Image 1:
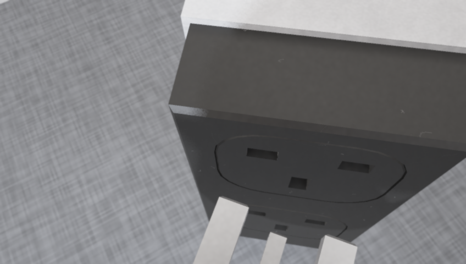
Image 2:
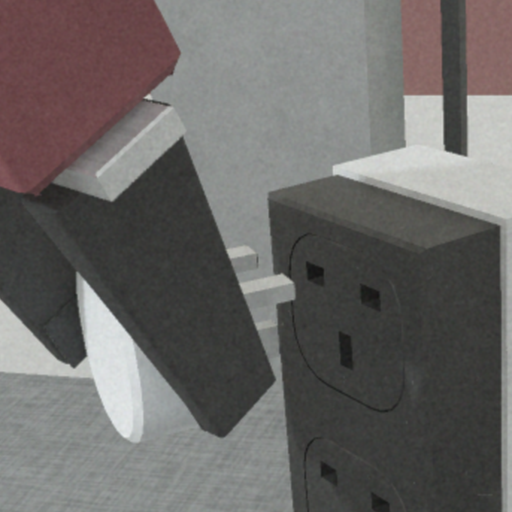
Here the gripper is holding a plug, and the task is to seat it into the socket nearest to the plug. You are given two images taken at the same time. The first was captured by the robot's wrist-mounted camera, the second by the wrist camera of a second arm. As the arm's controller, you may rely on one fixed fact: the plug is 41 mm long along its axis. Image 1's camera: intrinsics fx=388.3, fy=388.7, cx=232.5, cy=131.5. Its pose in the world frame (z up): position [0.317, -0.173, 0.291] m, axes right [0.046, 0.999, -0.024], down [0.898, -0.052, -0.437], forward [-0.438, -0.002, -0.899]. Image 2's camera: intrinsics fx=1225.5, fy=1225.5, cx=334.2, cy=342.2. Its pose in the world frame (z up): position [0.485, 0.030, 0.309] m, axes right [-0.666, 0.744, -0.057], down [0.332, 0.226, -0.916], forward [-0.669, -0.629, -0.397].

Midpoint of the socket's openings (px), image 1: (302, 174)
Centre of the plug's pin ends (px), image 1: (280, 230)
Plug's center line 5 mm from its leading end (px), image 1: (274, 251)
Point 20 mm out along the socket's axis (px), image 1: (295, 254)
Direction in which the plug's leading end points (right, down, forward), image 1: [0.35, -0.85, 0.40]
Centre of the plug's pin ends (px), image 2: (274, 308)
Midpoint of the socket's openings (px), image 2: (344, 322)
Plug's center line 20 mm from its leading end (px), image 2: (194, 327)
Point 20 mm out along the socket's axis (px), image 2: (275, 345)
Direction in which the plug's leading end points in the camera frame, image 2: [0.90, -0.22, 0.37]
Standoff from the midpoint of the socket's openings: 1.65 cm
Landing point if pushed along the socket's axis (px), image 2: (331, 290)
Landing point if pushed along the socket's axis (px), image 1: (288, 161)

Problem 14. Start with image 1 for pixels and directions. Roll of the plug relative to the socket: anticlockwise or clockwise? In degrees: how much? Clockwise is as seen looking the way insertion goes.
Clockwise, 1 degree

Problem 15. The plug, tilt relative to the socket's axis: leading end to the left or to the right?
Right

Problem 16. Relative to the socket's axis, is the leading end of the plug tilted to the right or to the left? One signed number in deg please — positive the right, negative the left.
11

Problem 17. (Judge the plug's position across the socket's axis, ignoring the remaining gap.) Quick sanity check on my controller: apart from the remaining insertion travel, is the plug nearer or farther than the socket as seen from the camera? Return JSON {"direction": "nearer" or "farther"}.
{"direction": "nearer"}

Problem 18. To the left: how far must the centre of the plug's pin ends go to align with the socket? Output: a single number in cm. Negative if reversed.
-0.39
